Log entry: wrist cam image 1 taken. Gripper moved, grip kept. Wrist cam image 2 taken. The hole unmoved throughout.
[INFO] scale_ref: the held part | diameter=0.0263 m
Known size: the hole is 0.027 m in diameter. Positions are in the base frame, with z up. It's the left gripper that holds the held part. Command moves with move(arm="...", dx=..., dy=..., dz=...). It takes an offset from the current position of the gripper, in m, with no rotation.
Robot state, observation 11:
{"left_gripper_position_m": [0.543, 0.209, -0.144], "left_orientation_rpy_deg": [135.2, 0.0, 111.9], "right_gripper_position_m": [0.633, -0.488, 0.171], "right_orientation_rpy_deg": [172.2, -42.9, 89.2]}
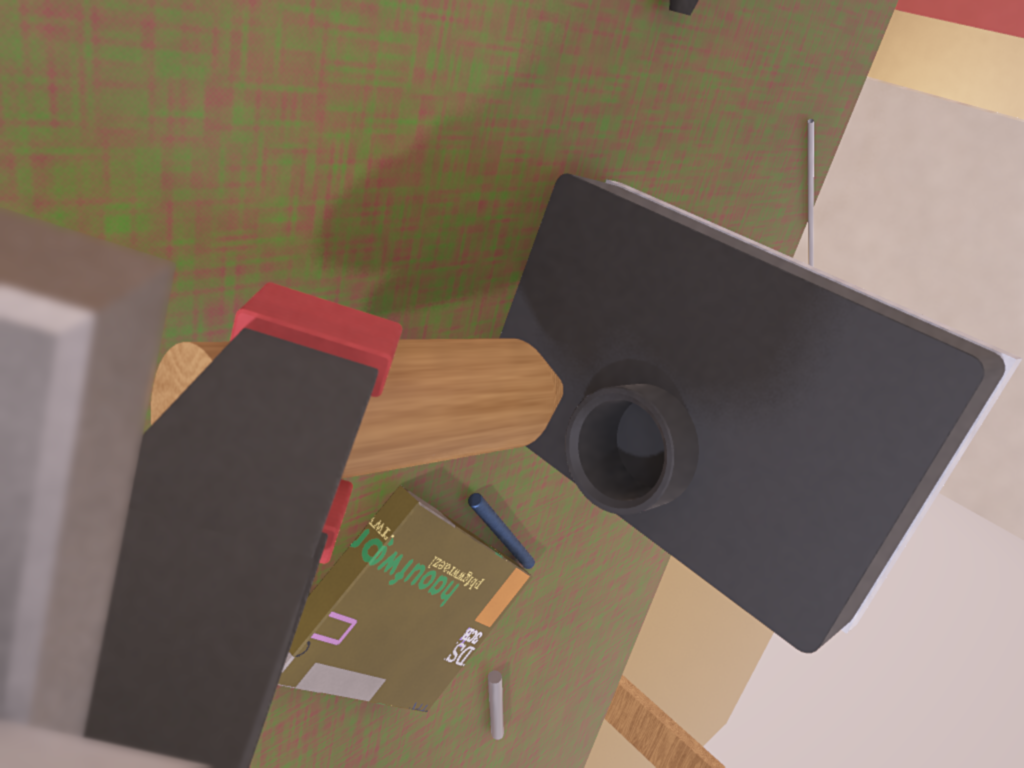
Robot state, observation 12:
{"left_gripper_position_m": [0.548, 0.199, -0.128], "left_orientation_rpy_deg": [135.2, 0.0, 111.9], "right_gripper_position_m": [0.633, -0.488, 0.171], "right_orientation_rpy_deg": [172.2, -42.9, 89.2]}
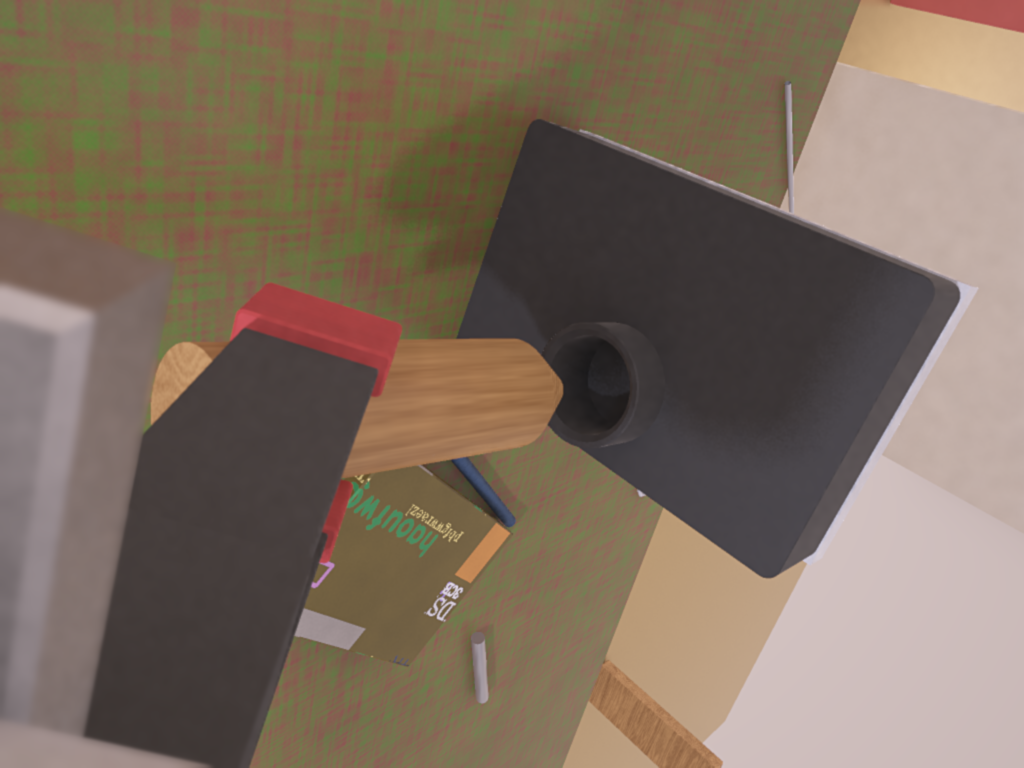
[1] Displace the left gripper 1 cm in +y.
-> move(arm="left", dx=0.000, dy=0.010, dz=0.000)
